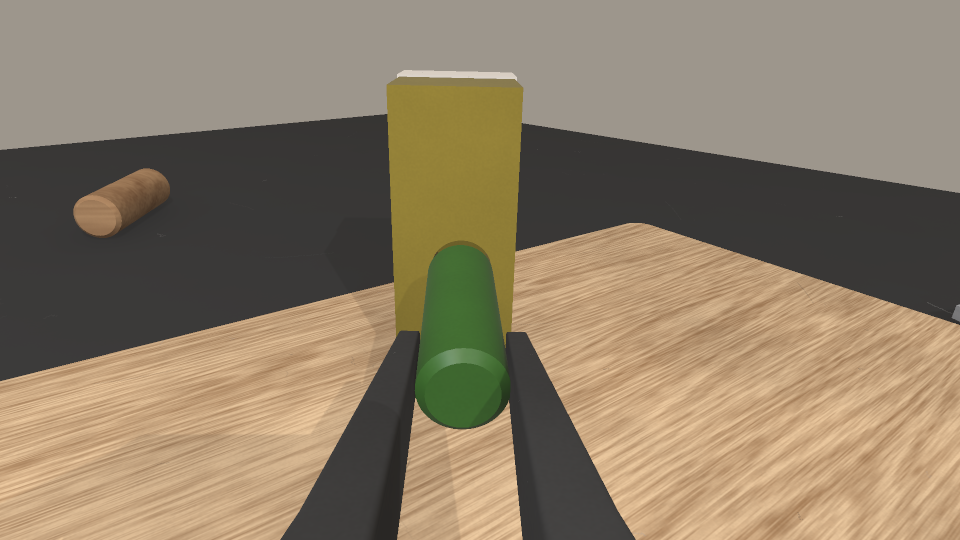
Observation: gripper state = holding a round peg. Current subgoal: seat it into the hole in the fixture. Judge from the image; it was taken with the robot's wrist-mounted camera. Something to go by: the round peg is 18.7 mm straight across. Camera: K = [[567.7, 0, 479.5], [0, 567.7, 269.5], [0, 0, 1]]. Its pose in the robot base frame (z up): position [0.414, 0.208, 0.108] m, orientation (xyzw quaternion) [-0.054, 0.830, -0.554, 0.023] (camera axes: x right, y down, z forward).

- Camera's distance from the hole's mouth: 18.4 cm
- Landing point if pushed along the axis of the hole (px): [461, 250]
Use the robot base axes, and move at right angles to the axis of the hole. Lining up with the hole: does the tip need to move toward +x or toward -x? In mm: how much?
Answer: -x, 0.1 mm
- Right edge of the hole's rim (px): [491, 269]
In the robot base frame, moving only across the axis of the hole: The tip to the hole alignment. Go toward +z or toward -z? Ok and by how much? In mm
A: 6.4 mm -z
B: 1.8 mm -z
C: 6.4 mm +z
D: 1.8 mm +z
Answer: A
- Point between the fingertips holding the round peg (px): [462, 345]
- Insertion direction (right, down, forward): [-0.02, -0.39, 0.92]
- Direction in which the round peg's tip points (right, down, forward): [-0.04, -0.38, 0.92]
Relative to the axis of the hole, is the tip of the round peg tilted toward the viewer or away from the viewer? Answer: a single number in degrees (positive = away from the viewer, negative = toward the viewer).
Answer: 0
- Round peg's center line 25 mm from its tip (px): [461, 311]
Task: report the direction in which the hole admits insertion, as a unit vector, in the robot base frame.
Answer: [0.14, -0.99, 0.00]
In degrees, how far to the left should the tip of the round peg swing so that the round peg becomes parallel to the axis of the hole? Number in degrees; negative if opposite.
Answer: -1
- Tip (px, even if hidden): [460, 272]
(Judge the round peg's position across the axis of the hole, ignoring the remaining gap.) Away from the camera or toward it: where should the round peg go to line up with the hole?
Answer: Away from it
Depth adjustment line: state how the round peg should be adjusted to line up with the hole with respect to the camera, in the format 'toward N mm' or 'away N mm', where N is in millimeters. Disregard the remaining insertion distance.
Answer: away 6.4 mm
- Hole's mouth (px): [461, 268]
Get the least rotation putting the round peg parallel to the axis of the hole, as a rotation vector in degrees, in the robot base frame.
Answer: [0, 0, -1]
